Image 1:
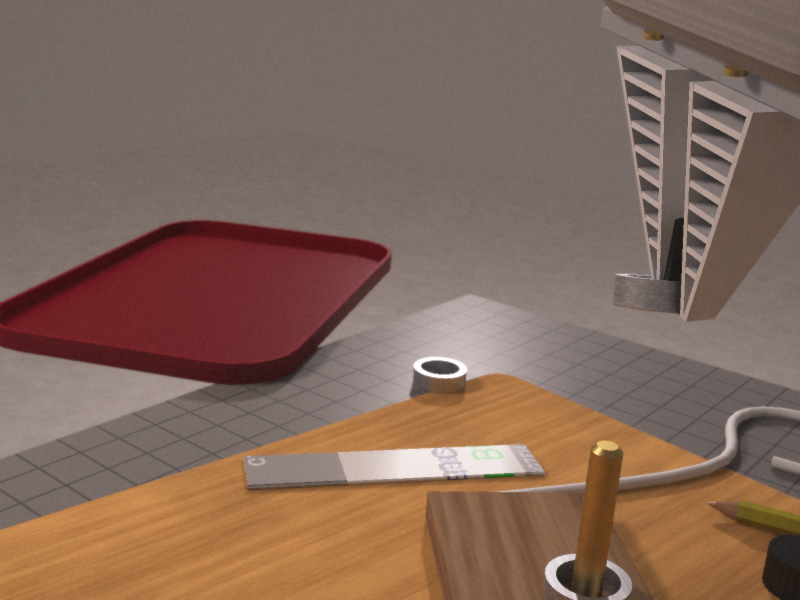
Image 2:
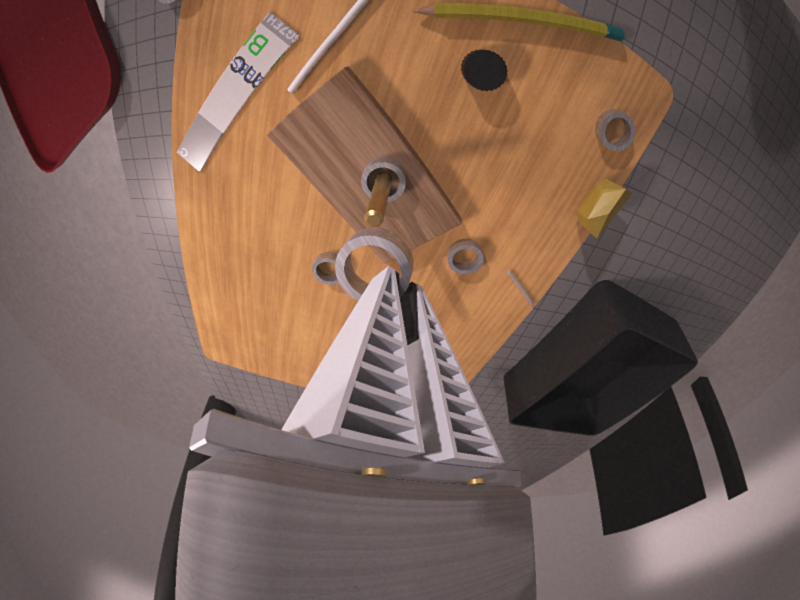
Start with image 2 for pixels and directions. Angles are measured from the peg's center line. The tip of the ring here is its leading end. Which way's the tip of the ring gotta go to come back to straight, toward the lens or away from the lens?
Toward
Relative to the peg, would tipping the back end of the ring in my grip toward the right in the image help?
Yes
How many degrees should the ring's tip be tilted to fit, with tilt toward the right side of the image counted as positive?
-8°
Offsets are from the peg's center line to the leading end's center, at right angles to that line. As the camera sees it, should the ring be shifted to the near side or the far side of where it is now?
the far side
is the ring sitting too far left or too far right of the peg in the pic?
too far right
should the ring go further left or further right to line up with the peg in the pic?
further left
